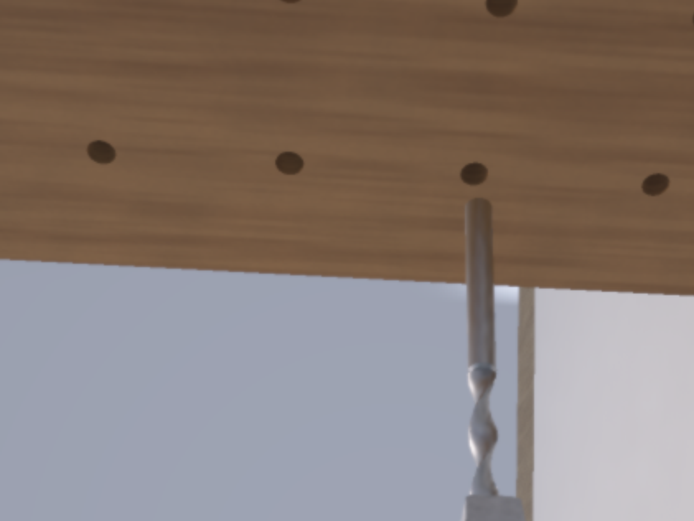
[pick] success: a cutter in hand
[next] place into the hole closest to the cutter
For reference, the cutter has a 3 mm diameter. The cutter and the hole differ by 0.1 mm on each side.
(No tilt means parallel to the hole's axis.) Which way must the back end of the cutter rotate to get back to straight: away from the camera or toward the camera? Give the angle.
Toward the camera, 5°
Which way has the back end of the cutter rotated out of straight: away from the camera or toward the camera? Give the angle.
Away from the camera, 5°
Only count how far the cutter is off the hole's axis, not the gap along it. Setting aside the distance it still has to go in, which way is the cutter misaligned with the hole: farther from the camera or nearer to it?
Nearer
